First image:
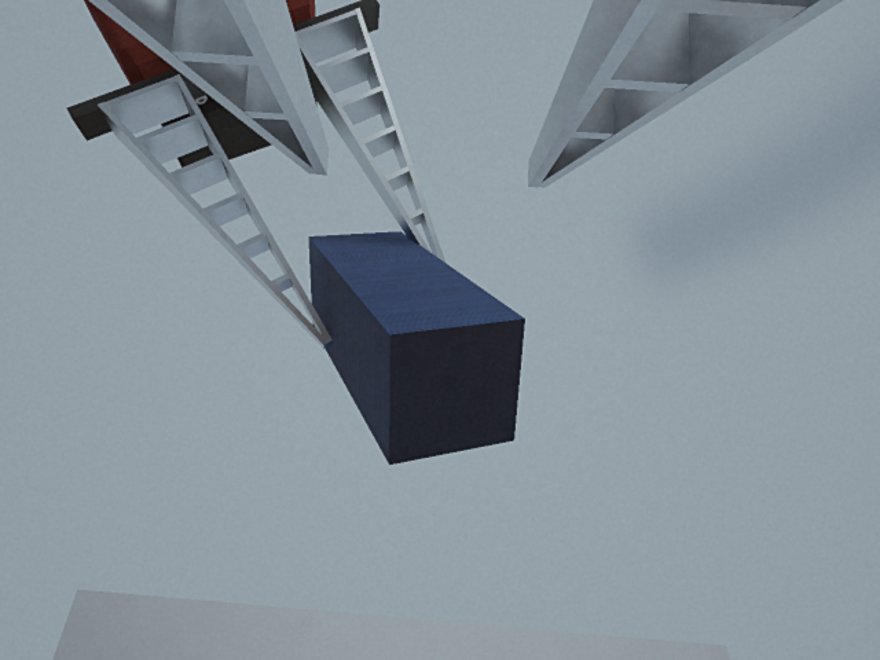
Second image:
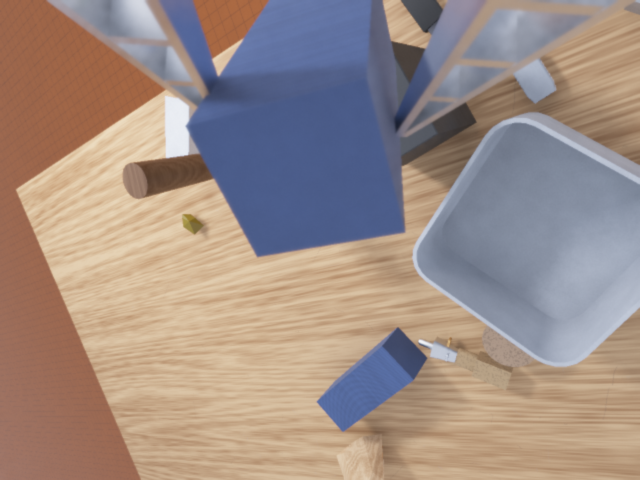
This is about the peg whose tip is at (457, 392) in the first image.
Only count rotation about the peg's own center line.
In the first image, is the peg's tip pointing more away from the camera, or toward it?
Toward
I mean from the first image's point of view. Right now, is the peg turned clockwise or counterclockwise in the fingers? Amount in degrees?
Clockwise, 21°
